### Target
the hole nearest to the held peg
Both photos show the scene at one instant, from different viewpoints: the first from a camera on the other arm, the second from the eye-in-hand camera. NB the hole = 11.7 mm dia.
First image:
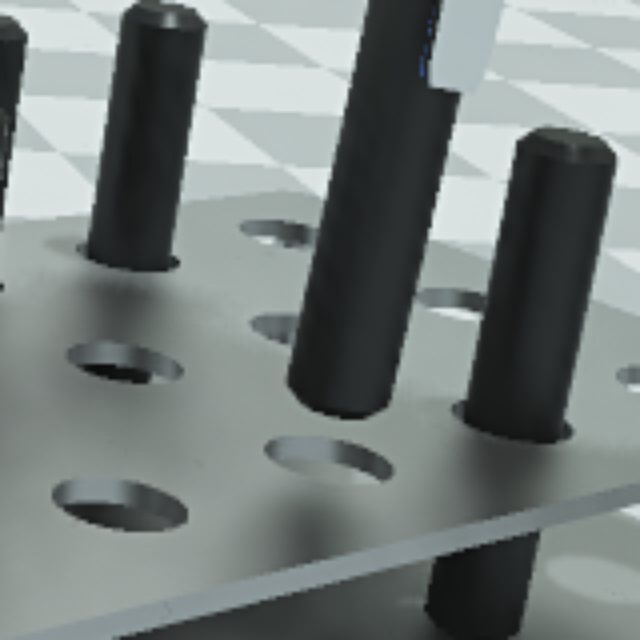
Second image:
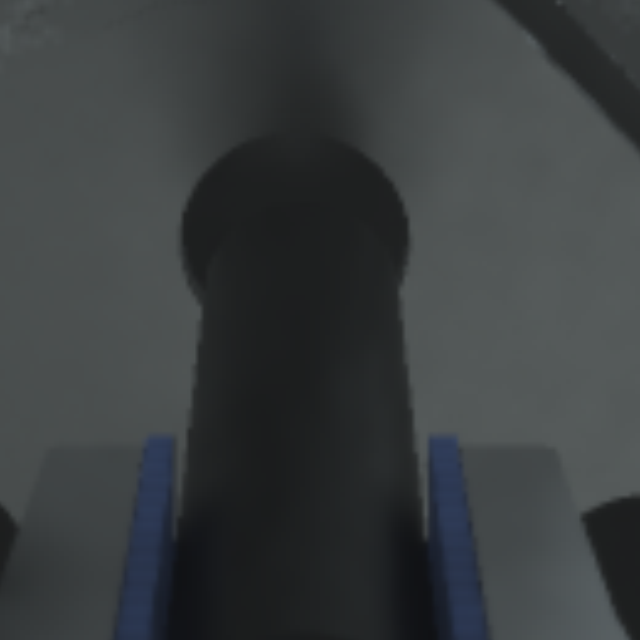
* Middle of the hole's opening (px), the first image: (329, 459)
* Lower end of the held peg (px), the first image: (334, 405)
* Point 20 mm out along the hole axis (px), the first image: (367, 249)
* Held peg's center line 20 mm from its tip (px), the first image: (382, 194)
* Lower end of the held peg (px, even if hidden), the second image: (301, 287)
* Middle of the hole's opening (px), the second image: (294, 243)
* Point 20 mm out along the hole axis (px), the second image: (290, 393)
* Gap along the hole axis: 5.3 mm
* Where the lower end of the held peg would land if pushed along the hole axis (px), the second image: (302, 251)
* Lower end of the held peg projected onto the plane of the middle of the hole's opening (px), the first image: (324, 460)

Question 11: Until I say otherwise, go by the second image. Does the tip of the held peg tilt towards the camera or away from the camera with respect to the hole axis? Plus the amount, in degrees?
2° away

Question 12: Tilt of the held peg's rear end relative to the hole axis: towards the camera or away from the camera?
Towards

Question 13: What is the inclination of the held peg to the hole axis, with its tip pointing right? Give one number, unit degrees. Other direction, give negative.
0

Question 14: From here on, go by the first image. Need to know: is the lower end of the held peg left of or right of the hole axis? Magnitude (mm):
0.4 mm left
